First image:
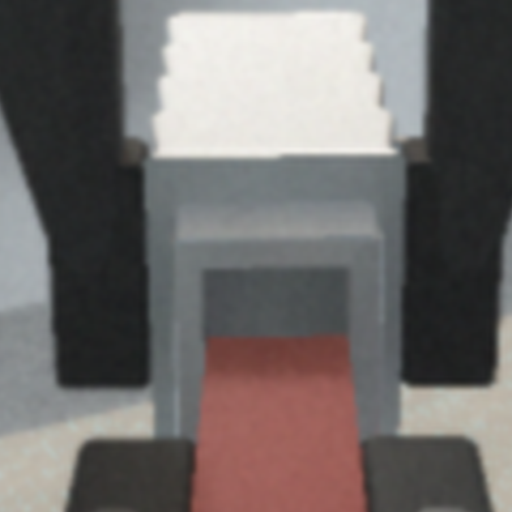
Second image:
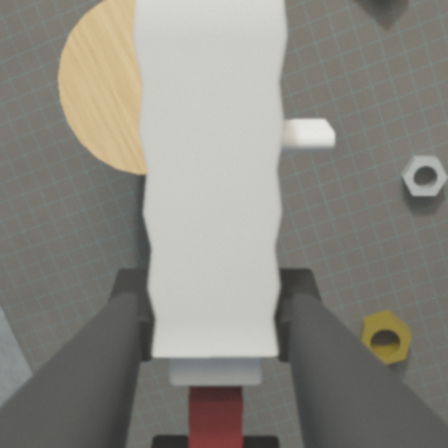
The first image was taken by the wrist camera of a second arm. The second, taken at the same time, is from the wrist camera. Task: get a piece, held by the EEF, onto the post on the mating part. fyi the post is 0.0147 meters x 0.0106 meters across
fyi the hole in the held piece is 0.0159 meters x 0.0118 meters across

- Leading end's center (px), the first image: [278, 361]
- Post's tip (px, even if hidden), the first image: [278, 415]
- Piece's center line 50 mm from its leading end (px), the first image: [269, 175]
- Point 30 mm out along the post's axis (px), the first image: [277, 279]
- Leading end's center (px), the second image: [215, 354]
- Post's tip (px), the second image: [215, 371]
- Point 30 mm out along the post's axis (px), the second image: [216, 233]
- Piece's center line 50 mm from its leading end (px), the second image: [211, 93]
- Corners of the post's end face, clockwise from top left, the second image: [199, 356], [232, 356], [233, 387], [197, 387]
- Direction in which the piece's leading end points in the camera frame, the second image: [0.01, 0.91, 0.41]
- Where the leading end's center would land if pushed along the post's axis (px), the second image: [215, 377]
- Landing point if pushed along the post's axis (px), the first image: [278, 389]
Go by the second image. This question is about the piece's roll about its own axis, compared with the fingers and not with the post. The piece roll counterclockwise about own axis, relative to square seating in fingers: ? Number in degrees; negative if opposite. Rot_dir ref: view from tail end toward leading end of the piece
0
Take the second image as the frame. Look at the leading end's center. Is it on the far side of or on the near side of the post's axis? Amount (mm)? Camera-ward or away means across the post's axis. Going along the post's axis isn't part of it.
Near side, 2 mm
